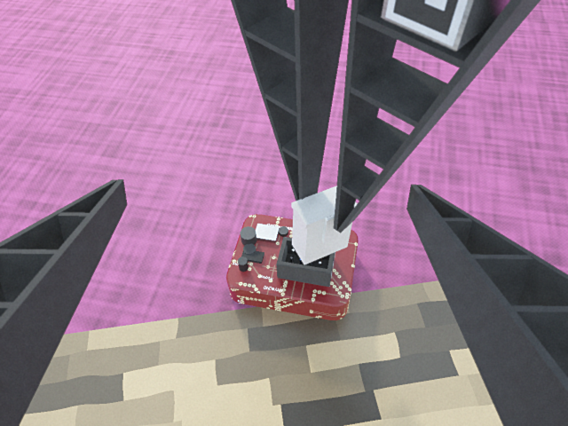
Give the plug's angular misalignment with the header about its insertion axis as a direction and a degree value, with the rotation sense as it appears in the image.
anticlockwise 38 deg

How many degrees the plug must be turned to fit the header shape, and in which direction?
38° clockwise

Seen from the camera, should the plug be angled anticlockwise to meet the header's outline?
No

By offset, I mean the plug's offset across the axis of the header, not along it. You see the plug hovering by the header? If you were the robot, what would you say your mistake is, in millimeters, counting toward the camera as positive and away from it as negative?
+3.3 mm

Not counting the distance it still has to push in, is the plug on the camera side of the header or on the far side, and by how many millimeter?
On the camera side, 3.3 mm.

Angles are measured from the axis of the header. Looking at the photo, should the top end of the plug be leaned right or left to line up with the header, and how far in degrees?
Left, 2°

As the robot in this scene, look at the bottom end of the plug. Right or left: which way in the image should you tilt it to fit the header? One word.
right

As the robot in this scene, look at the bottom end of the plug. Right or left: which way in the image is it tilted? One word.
left

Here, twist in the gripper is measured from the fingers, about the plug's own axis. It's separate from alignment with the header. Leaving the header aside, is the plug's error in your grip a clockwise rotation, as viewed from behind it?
Yes

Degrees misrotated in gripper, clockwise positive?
+21°

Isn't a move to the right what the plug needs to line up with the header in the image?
No

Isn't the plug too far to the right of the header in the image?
Yes
